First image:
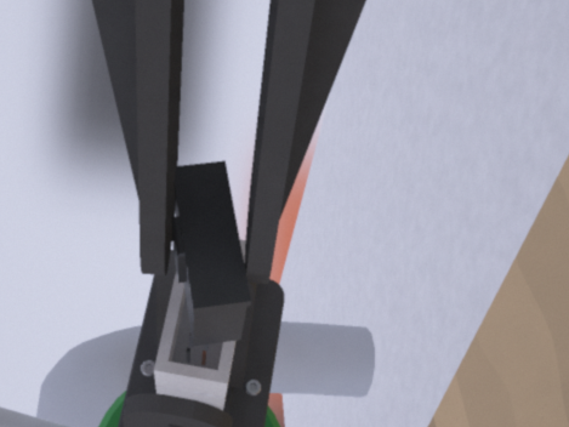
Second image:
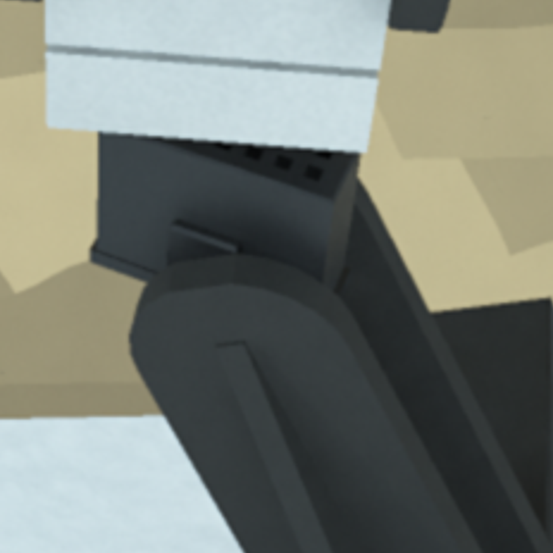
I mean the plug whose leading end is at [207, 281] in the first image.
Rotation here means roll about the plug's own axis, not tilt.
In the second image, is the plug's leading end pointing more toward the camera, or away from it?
toward
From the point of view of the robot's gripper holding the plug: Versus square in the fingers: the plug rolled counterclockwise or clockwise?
counterclockwise
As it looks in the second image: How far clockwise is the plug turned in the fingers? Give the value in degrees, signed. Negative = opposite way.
12.9
